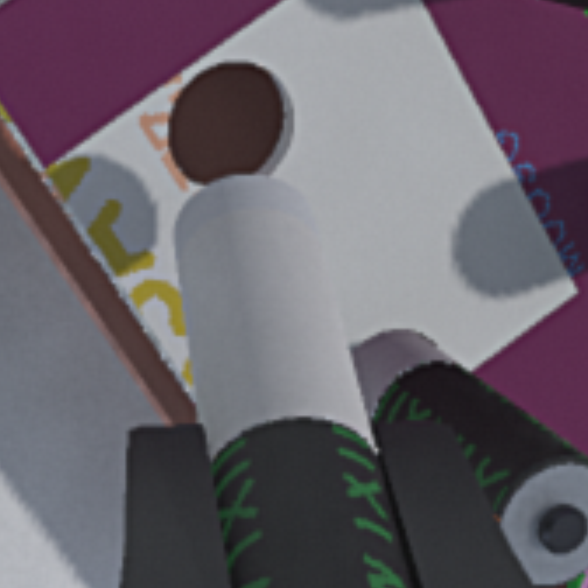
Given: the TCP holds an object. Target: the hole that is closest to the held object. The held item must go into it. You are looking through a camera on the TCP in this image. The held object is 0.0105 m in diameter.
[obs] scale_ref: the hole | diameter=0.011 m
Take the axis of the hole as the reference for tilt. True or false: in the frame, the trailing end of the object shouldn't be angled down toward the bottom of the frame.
True

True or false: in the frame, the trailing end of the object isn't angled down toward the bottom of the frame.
False

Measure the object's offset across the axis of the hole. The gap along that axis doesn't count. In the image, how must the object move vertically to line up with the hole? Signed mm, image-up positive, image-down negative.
+5 mm

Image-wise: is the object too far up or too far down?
Too far down

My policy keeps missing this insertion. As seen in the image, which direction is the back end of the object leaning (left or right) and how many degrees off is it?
Left, 13 degrees

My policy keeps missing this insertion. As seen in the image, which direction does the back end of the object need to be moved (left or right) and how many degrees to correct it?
Right, 13 degrees

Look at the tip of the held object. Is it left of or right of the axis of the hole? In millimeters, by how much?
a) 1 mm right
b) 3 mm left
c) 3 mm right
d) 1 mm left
b

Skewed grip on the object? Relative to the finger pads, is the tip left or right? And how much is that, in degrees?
0 degrees
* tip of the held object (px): (243, 228)
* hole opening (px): (231, 127)
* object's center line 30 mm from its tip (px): (305, 542)
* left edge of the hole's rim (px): (167, 131)
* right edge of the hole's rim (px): (294, 123)
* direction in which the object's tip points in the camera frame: [-0.02, -0.57, 0.82]
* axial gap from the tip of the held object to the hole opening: 12 mm
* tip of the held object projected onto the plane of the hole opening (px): (190, 188)
